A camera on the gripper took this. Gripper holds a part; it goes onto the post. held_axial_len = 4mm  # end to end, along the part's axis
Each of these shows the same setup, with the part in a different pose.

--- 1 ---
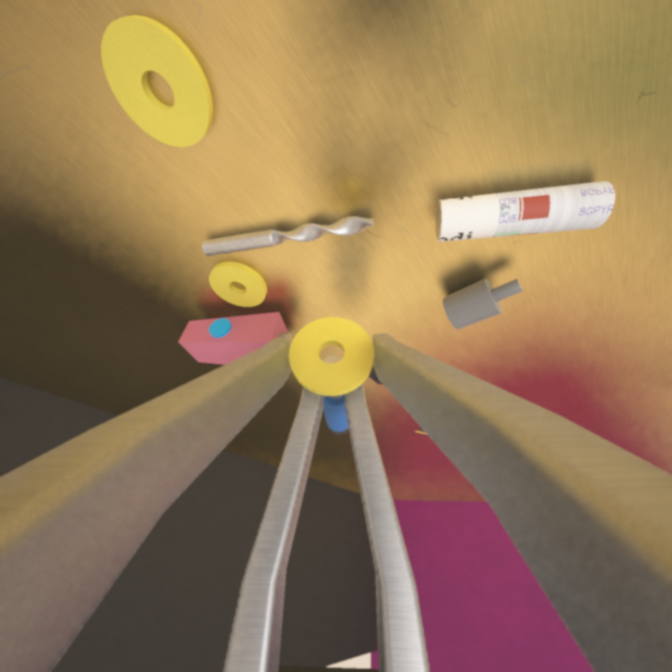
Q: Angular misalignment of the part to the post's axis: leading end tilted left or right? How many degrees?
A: 0°

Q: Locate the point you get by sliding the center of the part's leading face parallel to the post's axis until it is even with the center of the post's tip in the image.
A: [332, 358]

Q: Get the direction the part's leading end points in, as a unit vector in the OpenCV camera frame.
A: [0.04, 0.52, 0.85]

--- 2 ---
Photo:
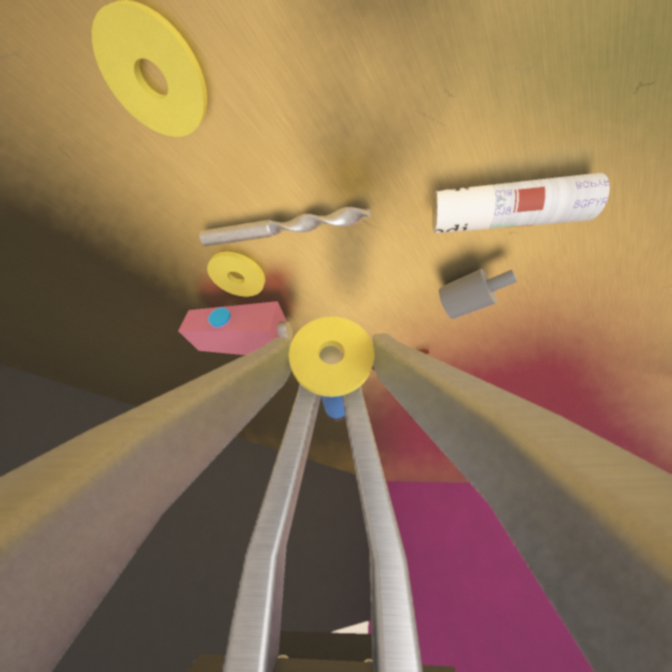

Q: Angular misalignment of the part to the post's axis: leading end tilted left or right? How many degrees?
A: 2° left

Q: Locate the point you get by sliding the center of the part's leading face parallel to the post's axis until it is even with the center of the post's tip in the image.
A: [332, 359]

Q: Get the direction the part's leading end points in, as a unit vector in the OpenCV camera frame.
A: [0.01, 0.49, 0.87]

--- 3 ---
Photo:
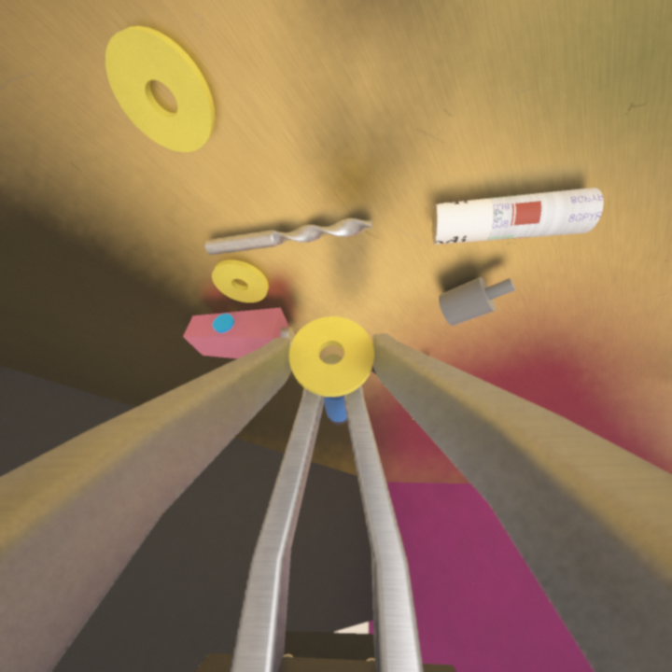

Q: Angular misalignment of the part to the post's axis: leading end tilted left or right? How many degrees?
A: 0°

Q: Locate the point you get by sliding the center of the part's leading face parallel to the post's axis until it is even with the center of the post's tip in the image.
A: [332, 364]

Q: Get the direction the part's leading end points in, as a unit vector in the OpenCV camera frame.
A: [0.04, 0.48, 0.88]

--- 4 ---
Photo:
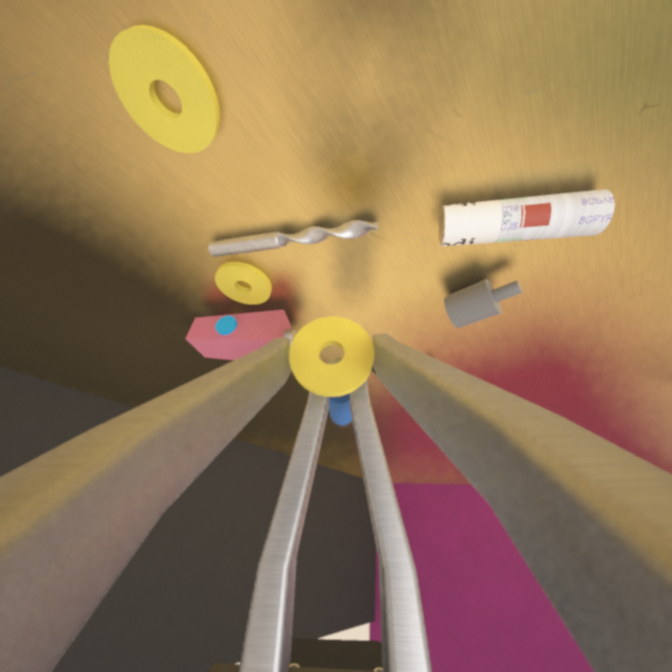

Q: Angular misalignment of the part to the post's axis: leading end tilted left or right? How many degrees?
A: 0°

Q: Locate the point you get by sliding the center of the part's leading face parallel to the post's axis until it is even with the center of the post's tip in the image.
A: [332, 363]

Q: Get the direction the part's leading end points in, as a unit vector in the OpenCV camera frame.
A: [0.04, 0.48, 0.88]

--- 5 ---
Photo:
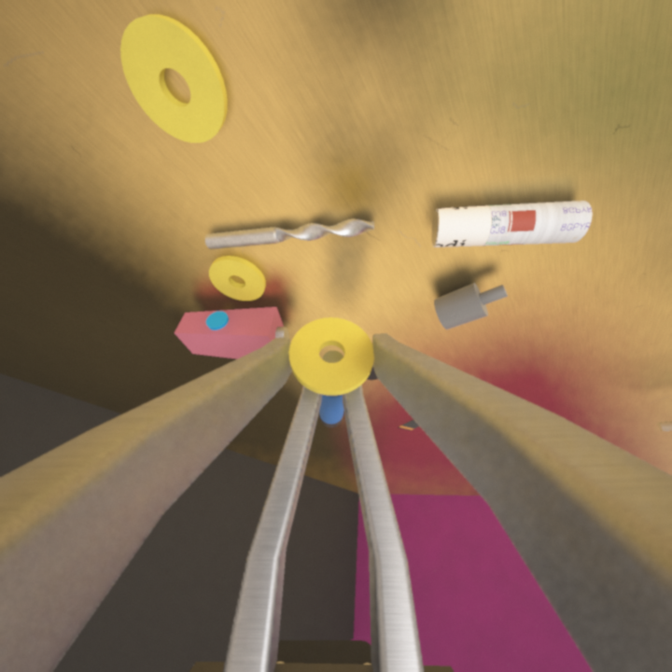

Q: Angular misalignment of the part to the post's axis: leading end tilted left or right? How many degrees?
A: 1° left

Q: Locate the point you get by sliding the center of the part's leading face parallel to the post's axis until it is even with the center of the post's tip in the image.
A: [331, 363]

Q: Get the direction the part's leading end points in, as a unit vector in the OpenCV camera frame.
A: [-0.05, 0.55, 0.83]

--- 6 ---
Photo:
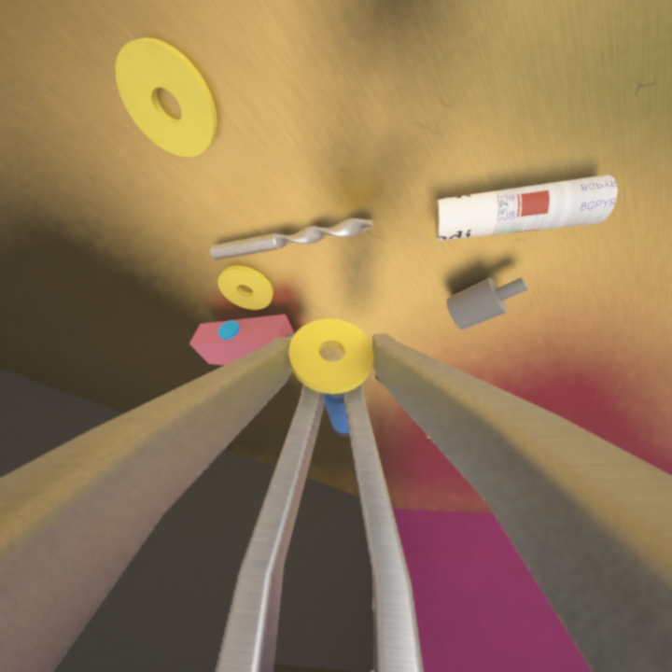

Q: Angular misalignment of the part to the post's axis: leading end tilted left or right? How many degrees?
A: 11° left

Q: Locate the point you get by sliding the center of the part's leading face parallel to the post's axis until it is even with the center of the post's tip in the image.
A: [332, 360]

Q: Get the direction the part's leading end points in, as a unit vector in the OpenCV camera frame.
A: [-0.09, 0.61, 0.78]

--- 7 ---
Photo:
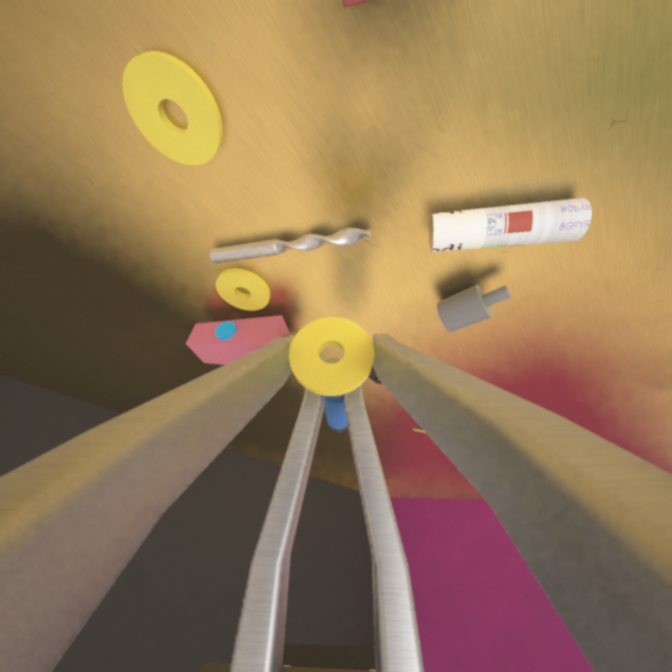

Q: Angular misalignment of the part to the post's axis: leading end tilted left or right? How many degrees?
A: 0°

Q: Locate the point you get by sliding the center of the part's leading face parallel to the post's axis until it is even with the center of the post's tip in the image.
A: [333, 367]

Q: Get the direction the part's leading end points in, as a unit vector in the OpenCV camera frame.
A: [0.04, 0.53, 0.85]

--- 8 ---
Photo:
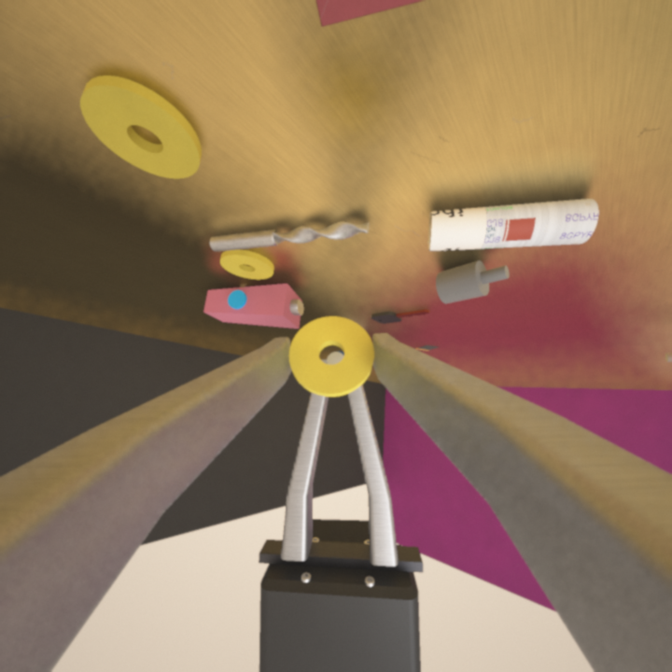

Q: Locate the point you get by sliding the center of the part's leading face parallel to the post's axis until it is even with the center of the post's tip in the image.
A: [338, 361]

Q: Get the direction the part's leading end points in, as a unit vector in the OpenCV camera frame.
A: [0.04, 0.48, 0.88]
